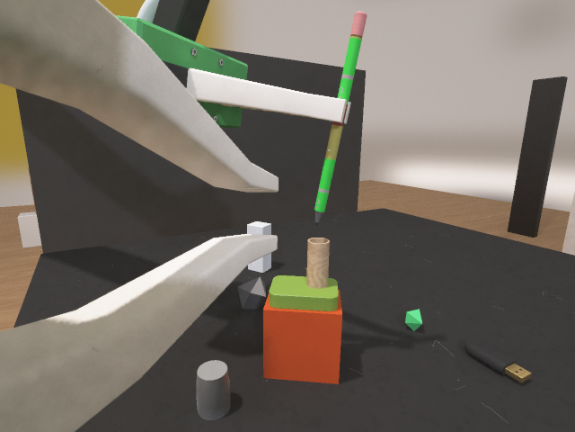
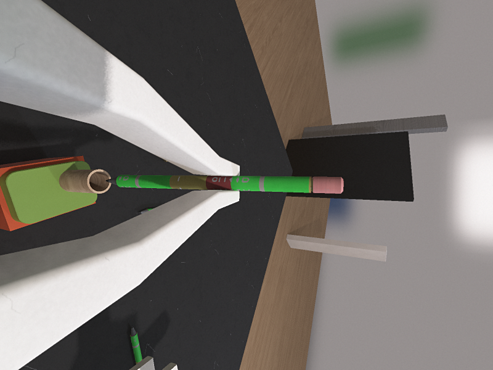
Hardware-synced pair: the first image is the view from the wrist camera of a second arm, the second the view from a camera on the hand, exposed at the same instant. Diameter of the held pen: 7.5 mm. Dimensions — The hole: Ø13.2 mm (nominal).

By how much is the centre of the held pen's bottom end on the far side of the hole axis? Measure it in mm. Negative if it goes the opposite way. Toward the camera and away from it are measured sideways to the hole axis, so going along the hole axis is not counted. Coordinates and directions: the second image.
-2.3

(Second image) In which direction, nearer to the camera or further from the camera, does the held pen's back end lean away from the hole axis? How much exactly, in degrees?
Further, 10 deg

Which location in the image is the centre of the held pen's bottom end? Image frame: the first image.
x=316, y=226

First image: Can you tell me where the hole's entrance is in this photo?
x=318, y=240

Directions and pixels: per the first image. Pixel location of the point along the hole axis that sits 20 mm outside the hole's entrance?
x=319, y=213

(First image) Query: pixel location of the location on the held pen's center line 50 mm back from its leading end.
x=330, y=157

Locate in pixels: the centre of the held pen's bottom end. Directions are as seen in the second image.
x=106, y=180

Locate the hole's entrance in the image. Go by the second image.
x=99, y=181

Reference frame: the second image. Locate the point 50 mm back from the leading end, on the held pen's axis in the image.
x=174, y=182

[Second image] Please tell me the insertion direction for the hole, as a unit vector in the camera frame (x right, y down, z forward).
[-0.88, -0.02, 0.47]

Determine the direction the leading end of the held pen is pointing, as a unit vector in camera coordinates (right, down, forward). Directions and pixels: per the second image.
[-0.95, -0.02, 0.31]

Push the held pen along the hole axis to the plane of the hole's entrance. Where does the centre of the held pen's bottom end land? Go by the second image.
x=96, y=180

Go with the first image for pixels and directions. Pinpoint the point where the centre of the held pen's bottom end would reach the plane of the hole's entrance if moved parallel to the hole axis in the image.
x=315, y=240
